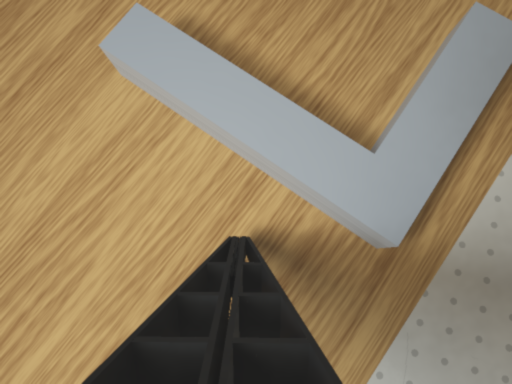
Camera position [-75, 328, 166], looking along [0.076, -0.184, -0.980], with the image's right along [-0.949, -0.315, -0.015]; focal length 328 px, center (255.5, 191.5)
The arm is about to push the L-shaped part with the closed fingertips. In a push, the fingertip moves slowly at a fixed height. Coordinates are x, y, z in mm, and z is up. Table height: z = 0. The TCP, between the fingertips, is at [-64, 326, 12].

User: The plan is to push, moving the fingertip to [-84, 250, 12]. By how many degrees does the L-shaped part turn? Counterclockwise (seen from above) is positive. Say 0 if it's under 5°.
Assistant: 0

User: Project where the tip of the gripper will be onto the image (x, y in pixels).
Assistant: [325, 113]
